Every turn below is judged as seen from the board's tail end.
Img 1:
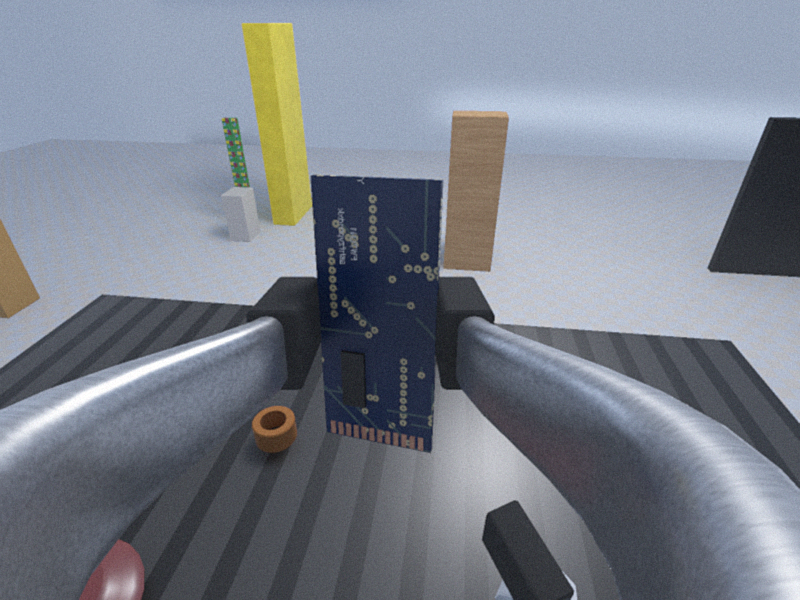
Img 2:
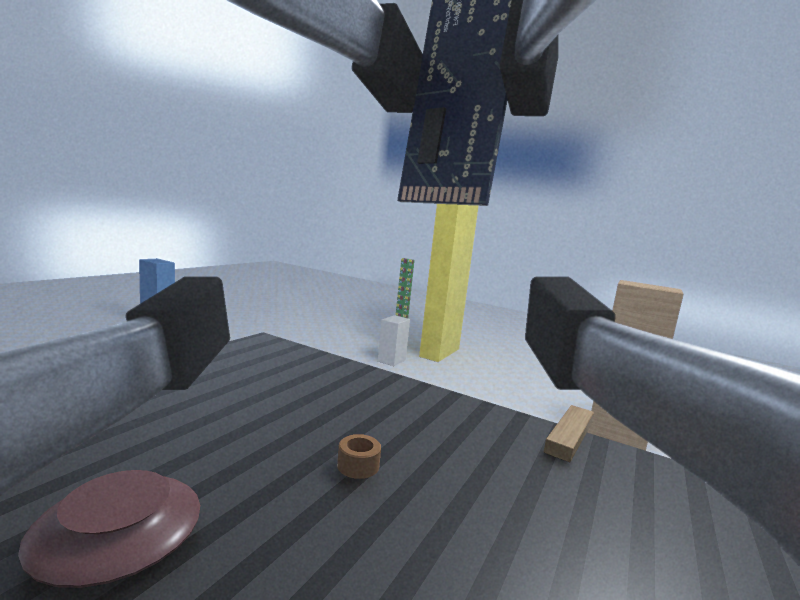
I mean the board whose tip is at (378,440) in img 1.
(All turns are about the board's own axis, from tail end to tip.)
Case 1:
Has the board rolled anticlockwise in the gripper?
No
